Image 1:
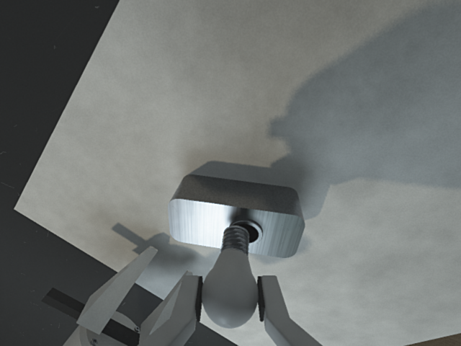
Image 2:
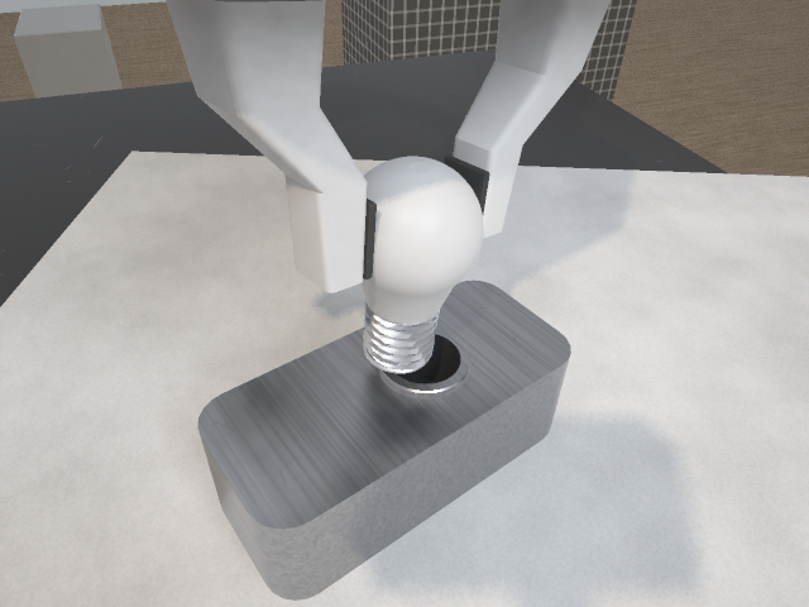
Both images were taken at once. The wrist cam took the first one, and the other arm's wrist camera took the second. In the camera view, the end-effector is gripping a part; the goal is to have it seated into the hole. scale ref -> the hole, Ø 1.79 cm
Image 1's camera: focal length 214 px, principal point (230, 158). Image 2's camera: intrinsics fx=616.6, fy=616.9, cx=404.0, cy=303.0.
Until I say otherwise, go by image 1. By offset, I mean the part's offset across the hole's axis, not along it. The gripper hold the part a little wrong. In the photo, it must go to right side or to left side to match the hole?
Right side
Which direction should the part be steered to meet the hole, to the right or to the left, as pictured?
It should be steered to the right.
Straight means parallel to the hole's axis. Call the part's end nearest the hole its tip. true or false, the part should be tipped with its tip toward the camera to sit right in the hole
false
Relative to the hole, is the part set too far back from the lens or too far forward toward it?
Too far forward toward the lens, 3.3 mm.
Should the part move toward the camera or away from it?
away
